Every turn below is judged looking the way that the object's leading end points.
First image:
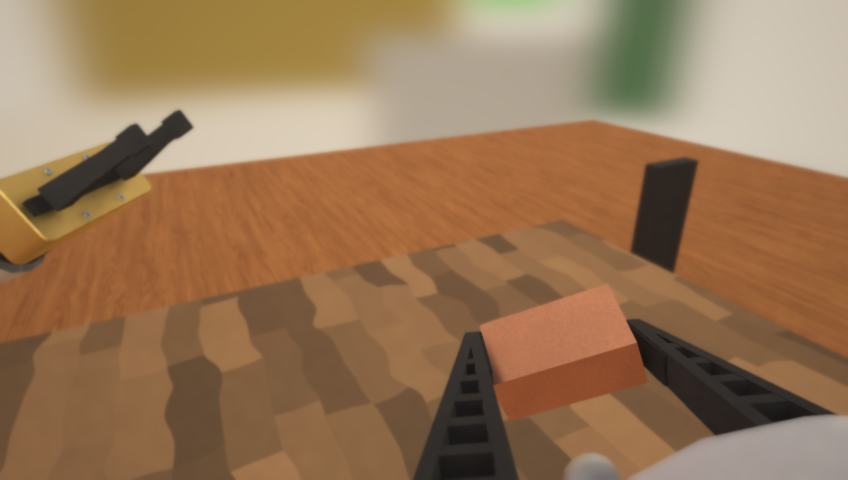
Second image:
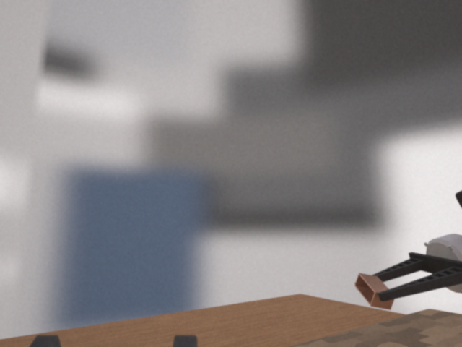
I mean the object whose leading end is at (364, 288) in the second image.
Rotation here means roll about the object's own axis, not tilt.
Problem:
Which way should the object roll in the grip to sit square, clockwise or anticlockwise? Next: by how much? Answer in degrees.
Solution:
clockwise, 19 degrees
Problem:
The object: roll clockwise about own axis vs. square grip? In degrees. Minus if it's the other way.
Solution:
-19
